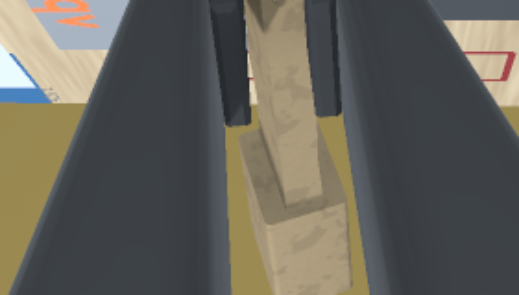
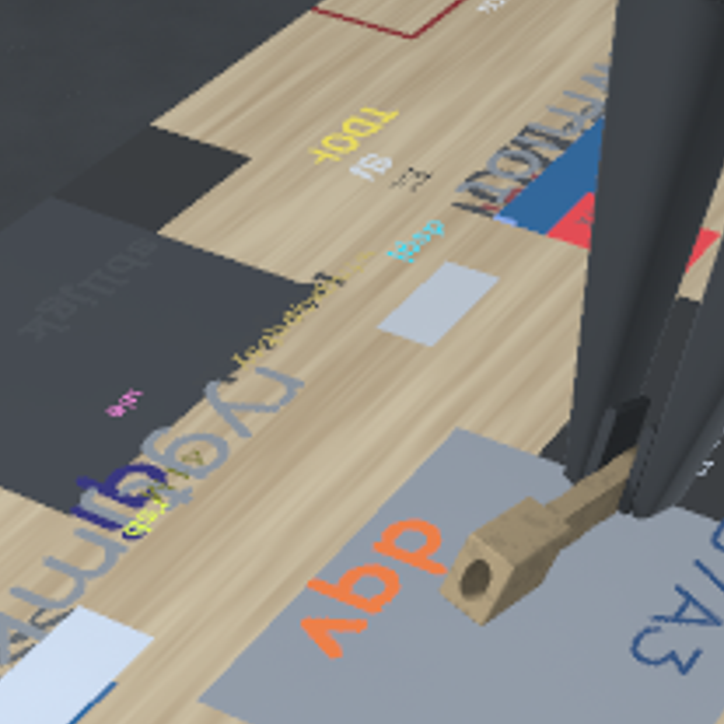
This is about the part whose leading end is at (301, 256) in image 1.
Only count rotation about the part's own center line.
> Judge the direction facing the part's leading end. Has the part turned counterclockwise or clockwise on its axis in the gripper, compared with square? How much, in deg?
Clockwise, 12°

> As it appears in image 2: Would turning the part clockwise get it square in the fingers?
No

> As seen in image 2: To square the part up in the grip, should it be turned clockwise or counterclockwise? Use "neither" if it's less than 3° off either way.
Counterclockwise

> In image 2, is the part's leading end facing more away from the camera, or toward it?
Toward

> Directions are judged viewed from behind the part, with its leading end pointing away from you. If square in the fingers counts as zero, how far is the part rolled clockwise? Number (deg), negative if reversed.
-12
